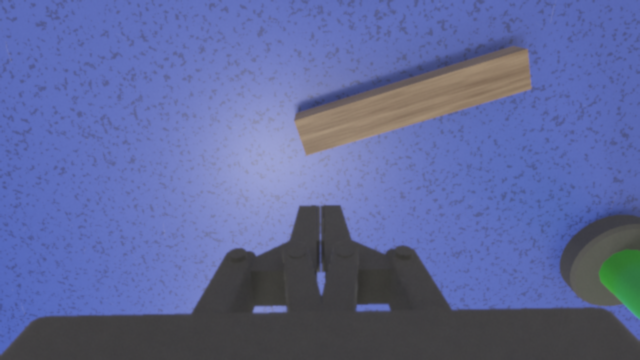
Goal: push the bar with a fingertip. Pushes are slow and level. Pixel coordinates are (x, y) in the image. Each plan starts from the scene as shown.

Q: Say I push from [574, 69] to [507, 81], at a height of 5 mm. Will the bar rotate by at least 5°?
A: No

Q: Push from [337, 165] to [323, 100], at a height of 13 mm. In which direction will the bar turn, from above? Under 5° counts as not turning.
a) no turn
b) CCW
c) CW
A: c

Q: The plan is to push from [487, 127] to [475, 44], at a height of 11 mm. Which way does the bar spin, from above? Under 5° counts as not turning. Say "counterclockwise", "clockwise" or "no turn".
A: counterclockwise
